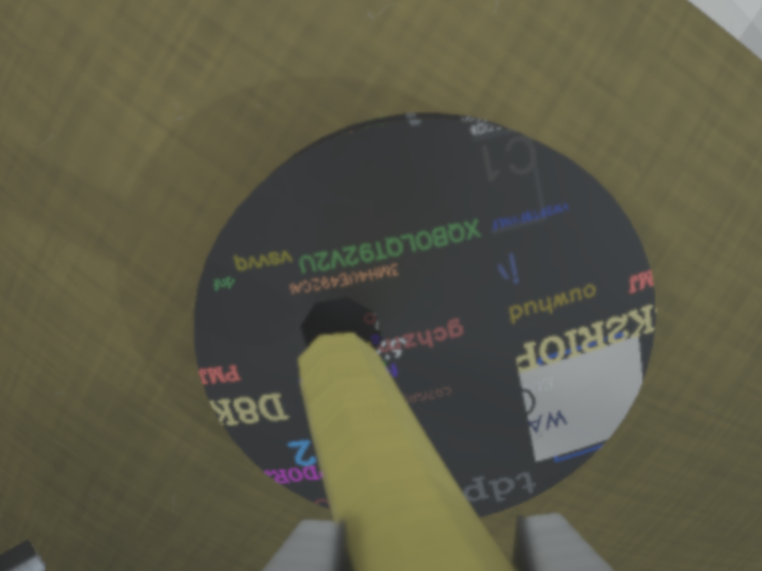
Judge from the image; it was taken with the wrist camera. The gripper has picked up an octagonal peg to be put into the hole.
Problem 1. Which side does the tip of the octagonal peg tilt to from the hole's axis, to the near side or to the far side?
far side
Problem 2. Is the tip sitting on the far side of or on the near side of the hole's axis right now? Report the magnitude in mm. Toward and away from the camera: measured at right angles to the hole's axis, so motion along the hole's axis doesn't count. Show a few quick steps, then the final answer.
Tip at (338, 369), hole at (341, 334)
Gap along the axis ≈ 15.2 mm
Pushed straight in, it lands at (342, 338)
Its miss has a component of 4.2 px to the far side
Scale that way ≈ 3.64 px/mm
Offset = 4.2 / 3.64 = 1.2 mm
=> 1.2 mm to the far side
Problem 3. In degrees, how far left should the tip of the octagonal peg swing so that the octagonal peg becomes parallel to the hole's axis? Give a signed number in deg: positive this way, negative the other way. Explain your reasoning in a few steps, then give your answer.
Tip at (338, 369)
50 mm back along its center line: (396, 509)
If it were straight, that would be at (318, 531)
The difference has a component of 73.9 px right
At about 7.24 px/mm, that's 73.9 / 7.24 = 10.2 mm
Its back end leans asin(10.2 / 50) = 12° that way, so its tip points left
=> -12
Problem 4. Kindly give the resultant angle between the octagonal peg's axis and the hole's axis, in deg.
13
